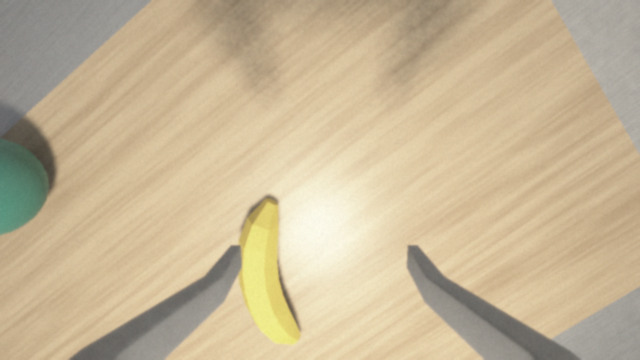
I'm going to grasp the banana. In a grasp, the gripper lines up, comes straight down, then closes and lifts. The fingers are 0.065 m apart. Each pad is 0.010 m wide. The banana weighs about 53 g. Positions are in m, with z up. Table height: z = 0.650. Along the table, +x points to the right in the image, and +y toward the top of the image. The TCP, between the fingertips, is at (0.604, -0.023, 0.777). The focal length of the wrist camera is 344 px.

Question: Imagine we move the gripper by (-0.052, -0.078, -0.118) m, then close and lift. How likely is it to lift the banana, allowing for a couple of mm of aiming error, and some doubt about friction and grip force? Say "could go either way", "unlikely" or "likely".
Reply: likely
